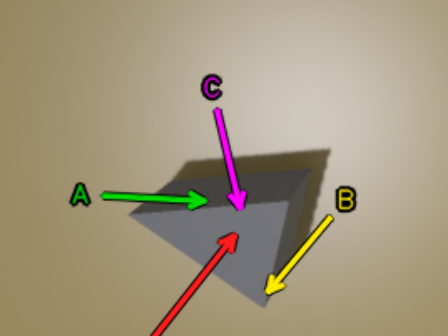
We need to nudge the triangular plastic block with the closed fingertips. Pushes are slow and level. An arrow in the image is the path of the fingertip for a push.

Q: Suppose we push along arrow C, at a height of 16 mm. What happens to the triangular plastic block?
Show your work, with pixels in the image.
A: The push goes from (217, 110) to (240, 207).
In the image, it goes mostly down.
The center of mass is at (243, 223).
The push's line passes through the center of mass.
Pushing down, through the center of mass, slides it with almost no turn.
Answer: It slides along with almost no turn.
